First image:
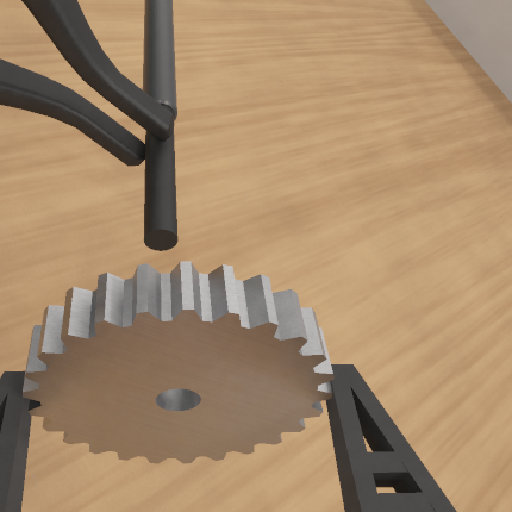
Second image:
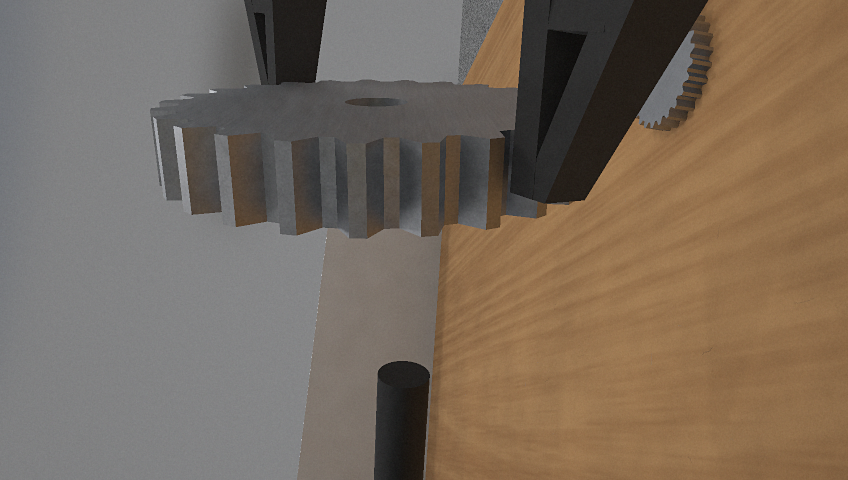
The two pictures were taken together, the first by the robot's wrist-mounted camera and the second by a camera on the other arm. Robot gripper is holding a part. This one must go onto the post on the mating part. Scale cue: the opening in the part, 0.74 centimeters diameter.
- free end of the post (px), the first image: [160, 240]
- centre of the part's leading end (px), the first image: [176, 354]
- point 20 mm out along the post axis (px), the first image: [161, 323]
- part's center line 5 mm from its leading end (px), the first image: [177, 381]
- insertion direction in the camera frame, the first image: [0.00, -0.71, 0.71]
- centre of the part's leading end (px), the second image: [377, 170]
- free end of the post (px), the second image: [403, 374]
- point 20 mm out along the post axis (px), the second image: [410, 236]
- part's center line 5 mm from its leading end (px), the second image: [376, 129]
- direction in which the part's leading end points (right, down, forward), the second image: [-0.01, 0.94, 0.34]
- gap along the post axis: 28.3 mm
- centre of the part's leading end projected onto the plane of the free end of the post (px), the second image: [370, 372]
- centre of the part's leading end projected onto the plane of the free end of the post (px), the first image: [172, 228]
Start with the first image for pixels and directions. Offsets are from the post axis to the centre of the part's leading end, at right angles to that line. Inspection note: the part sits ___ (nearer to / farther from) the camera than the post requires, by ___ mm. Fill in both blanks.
Nearer to, 3.7 mm
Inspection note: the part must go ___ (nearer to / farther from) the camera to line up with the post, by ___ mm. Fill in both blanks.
Farther from, 3.7 mm
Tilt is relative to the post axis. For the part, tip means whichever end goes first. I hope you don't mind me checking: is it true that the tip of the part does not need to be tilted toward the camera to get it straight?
No
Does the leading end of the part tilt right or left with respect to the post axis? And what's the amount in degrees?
left, 0.5°
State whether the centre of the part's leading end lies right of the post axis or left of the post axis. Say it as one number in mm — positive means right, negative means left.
2.5
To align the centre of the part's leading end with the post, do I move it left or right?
left
